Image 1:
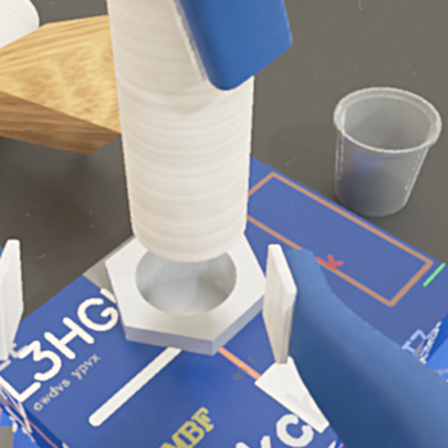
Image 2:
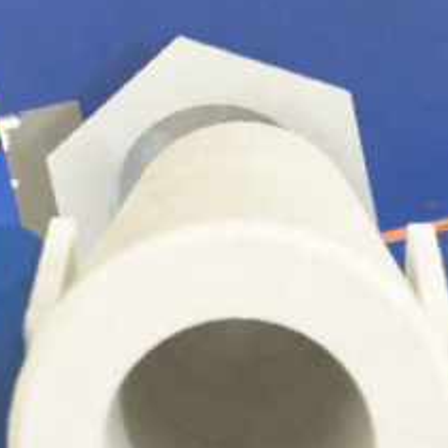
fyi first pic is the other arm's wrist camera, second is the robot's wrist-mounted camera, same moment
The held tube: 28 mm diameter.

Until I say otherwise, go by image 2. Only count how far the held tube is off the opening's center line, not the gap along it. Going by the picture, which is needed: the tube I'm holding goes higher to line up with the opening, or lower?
higher

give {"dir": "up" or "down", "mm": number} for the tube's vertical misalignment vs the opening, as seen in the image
{"dir": "down", "mm": 0.8}

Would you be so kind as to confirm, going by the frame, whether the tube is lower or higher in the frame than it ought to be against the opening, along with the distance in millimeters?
Lower, 0.8 mm

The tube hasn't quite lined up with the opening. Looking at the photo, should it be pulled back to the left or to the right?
It should be pulled back to the left.

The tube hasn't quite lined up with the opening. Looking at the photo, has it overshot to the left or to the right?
It has overshot to the right.

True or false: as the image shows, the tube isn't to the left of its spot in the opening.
True
